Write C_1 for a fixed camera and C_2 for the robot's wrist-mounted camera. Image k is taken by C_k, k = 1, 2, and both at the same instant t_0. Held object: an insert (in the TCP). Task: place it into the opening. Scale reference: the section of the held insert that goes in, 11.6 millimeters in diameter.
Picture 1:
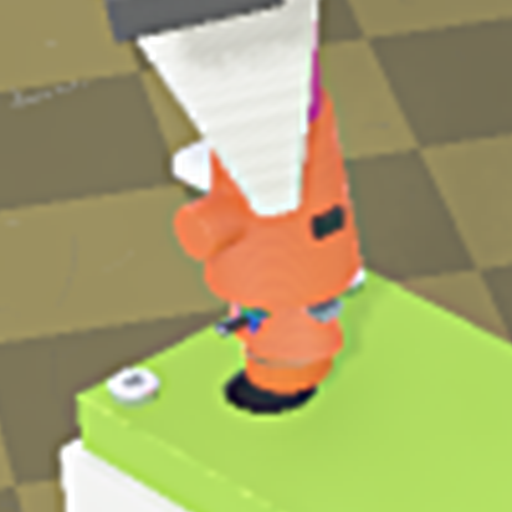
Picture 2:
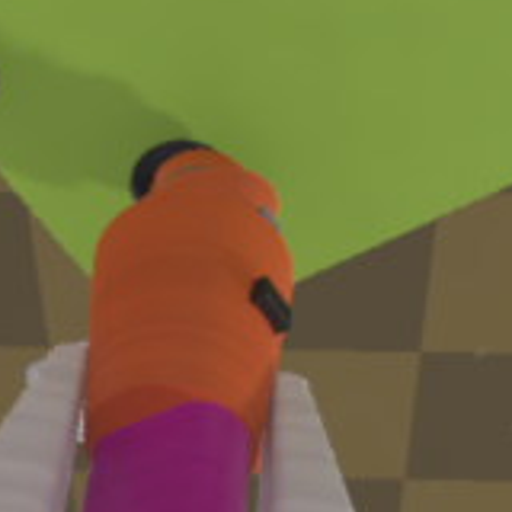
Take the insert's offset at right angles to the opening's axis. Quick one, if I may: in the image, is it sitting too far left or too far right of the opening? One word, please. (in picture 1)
right
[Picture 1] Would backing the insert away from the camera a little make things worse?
No
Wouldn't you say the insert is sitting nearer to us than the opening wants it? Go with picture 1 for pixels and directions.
Yes
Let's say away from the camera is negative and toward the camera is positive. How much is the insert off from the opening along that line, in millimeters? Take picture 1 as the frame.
+2.2 mm
